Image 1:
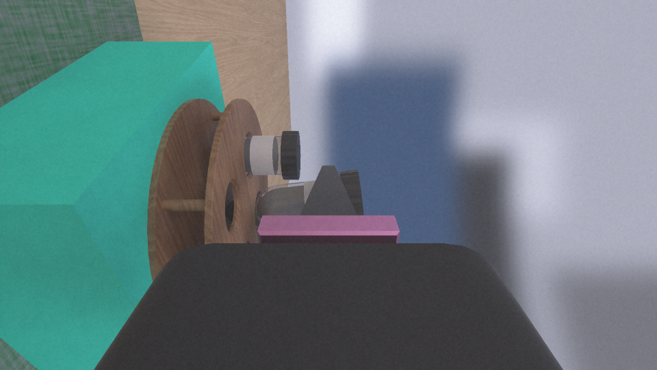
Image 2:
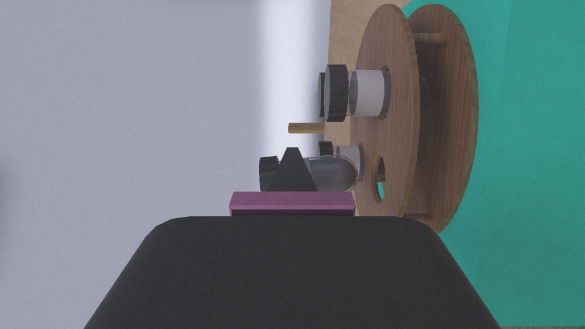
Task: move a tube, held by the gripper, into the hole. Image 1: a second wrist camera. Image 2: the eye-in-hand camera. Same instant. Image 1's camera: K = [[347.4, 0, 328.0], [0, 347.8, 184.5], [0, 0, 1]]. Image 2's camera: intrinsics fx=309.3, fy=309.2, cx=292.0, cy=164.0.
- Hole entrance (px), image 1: [233, 207]
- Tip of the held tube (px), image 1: [257, 210]
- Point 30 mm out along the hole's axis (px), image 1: [293, 207]
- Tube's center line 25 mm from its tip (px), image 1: [305, 205]
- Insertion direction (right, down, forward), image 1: [-1.00, 0.00, 0.00]
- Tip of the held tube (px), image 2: [357, 173]
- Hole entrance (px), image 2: [377, 178]
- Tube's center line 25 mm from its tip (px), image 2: [313, 177]
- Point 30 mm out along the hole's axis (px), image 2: [324, 178]
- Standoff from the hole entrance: 11.4 mm
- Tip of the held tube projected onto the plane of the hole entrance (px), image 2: [377, 173]
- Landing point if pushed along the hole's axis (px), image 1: [234, 210]
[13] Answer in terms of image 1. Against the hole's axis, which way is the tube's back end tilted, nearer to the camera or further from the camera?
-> Nearer
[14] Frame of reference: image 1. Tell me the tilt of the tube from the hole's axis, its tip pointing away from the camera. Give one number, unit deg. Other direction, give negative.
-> 3
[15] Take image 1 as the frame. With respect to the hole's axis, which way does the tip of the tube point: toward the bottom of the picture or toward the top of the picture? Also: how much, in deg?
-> 6° down
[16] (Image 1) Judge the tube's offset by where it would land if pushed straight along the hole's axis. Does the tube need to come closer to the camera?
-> Yes.
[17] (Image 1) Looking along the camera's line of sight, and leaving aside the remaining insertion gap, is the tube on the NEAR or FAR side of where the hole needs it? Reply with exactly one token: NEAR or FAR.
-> FAR
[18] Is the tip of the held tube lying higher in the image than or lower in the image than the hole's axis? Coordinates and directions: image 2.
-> Higher
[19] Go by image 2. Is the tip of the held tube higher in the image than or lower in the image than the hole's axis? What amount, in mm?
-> 2.9 mm higher
